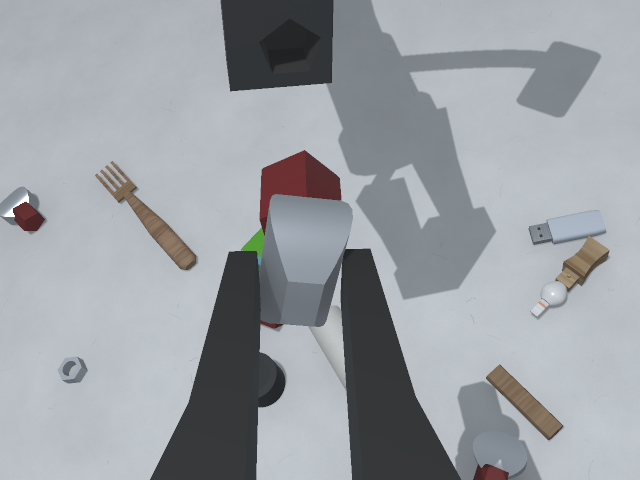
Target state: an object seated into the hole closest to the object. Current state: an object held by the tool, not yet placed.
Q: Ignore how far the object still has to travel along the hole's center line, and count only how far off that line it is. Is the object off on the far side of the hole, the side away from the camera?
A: No

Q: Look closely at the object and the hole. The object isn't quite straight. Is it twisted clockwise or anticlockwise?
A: clockwise

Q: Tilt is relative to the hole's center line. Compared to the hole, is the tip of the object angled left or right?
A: Right.

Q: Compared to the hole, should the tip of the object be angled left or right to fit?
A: Left.

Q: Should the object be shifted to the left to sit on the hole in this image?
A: No
